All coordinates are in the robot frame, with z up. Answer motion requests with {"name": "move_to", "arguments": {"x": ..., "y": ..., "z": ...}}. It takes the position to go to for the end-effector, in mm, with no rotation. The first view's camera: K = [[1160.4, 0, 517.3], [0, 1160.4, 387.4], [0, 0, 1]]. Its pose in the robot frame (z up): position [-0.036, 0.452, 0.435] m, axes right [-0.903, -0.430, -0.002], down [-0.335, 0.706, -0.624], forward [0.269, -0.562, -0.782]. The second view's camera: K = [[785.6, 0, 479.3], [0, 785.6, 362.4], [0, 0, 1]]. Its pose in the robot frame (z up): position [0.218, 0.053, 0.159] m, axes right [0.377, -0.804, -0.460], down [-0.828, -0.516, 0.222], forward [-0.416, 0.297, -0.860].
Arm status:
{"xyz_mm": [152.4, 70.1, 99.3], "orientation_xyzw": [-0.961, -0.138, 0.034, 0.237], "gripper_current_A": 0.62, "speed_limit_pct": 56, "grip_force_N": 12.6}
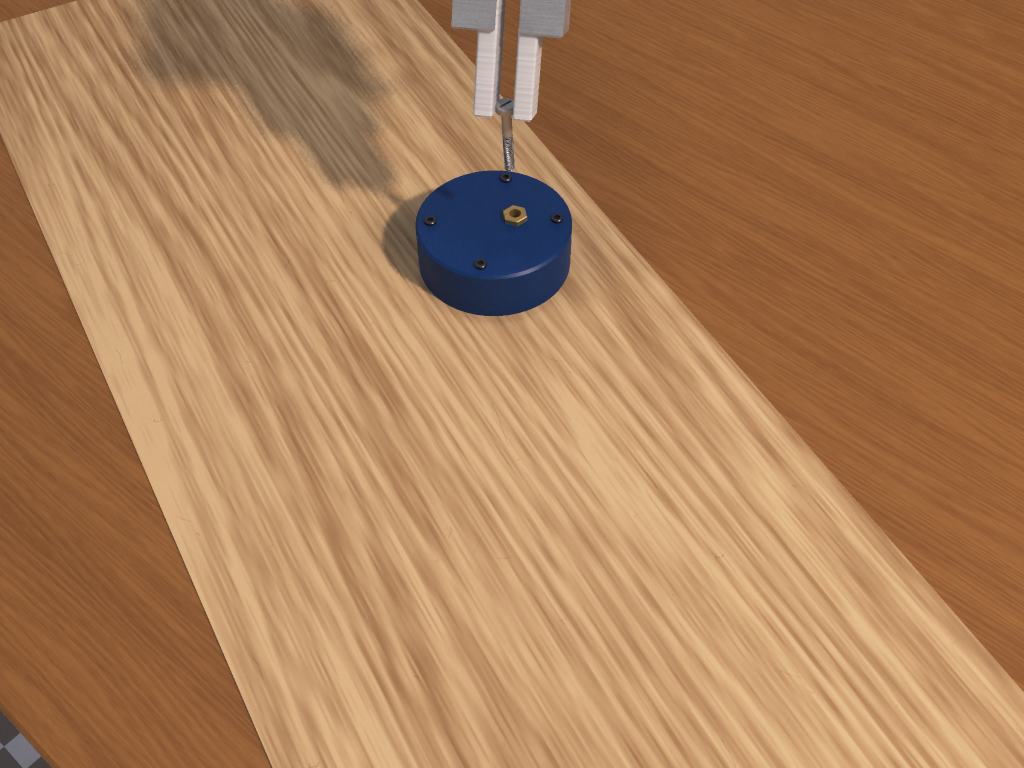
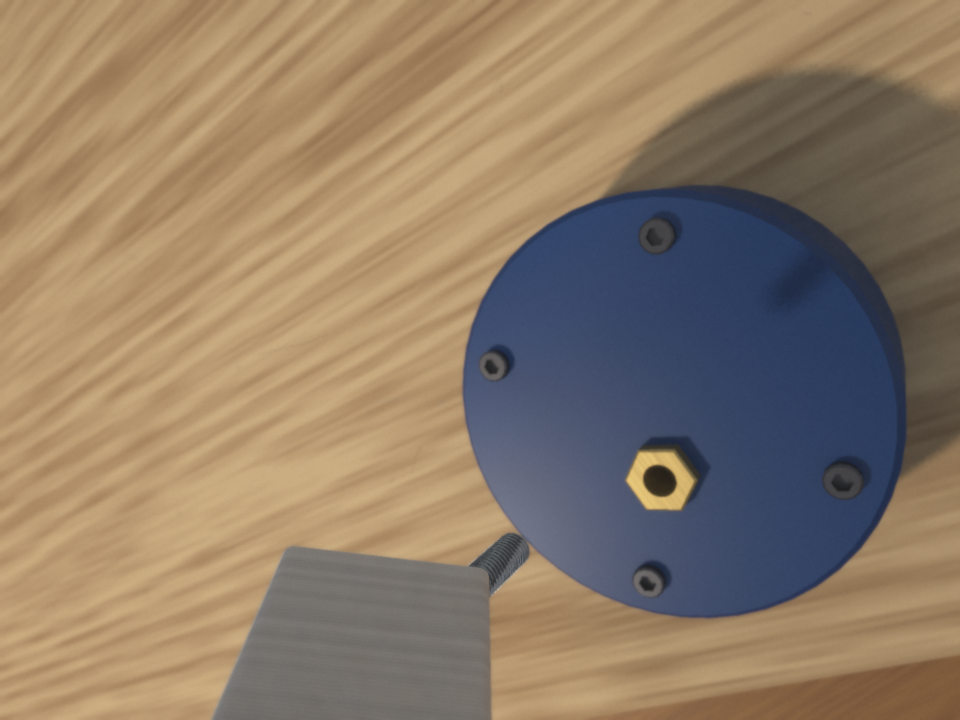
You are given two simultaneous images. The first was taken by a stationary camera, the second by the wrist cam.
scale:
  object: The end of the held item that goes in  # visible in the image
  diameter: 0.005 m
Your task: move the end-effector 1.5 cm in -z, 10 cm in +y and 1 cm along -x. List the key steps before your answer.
Now at [152.4, 70.1, 99.3]
Move by [-10.0, 100.0, -15.0]
x: 152.4 - 10.0 = 142.4
y: 70.1 + 100.0 = 170.1
z: 99.3 - 15.0 = 84.3
So: {"name": "move_to", "arguments": {"x": 142.4, "y": 170.1, "z": 84.3}}

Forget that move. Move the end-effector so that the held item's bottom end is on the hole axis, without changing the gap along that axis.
{"name": "move_to", "arguments": {"x": 154.8, "y": 59.6, "z": 99.3}}
